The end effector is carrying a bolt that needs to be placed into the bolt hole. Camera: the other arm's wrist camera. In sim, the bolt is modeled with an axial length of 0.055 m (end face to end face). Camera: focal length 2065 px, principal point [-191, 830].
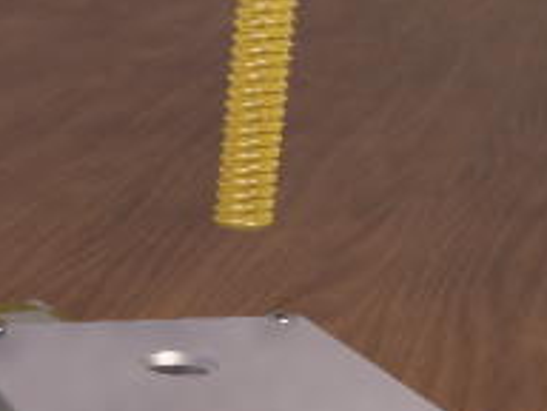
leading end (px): [242, 223]
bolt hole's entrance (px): [178, 364]
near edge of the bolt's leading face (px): [242, 229]
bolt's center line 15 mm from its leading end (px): [255, 106]
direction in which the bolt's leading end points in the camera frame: [-0.01, 0.88, 0.47]
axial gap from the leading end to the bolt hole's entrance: 15.6 mm
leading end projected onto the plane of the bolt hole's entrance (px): [230, 339]
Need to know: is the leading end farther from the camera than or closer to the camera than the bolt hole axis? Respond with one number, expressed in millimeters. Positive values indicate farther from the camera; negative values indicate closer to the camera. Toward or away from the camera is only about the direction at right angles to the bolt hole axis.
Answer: 14.3
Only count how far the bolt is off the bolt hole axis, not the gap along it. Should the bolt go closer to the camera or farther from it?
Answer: Closer
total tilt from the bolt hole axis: 0°
